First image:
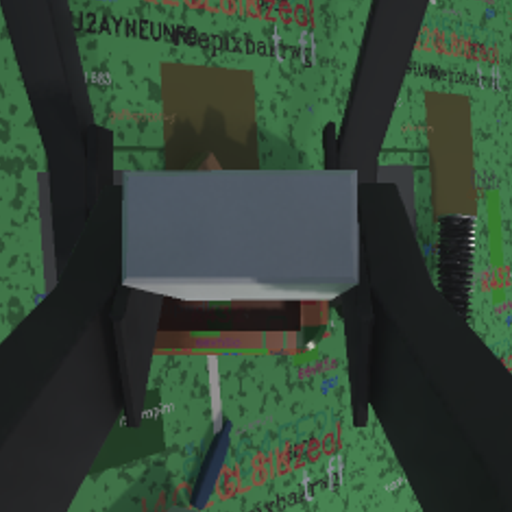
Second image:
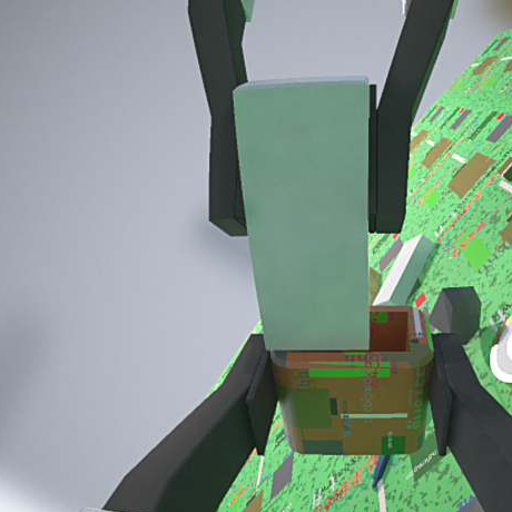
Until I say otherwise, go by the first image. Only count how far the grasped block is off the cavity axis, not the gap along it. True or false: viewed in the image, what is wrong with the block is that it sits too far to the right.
True
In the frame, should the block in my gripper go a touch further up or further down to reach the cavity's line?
down
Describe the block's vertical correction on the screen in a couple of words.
Move it down
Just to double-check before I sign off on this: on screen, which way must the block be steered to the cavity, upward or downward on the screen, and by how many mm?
Downward, 3.4 mm
